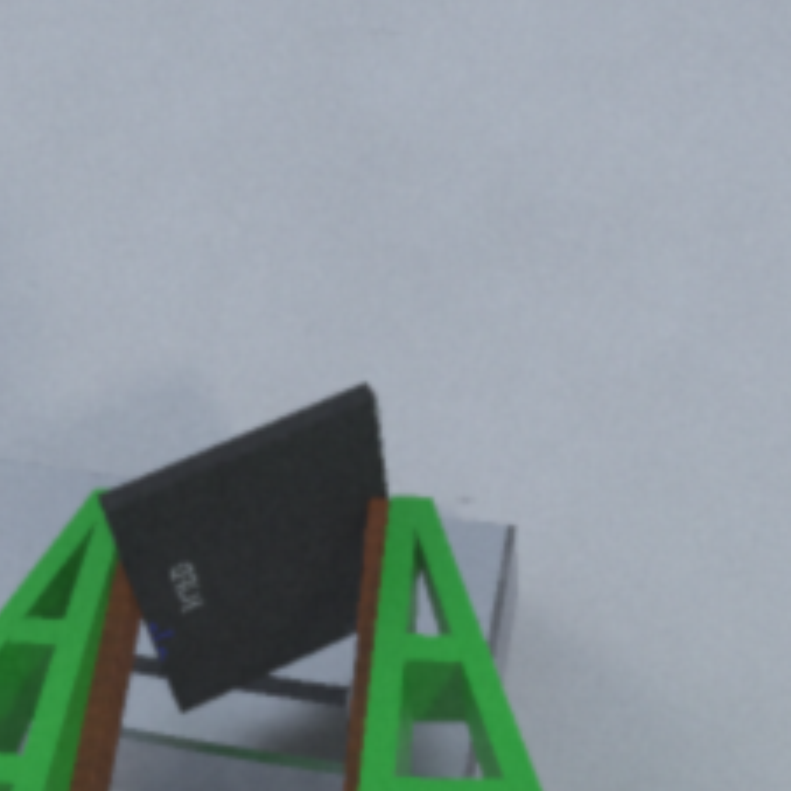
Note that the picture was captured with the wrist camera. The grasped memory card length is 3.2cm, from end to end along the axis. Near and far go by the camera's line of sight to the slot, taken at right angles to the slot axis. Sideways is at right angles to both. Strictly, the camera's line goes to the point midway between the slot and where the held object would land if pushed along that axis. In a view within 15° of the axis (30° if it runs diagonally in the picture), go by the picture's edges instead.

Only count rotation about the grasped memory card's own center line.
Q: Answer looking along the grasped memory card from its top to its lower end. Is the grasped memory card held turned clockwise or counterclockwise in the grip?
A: Counterclockwise

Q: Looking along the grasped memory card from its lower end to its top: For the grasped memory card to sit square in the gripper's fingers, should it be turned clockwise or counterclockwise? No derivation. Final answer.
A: Counterclockwise
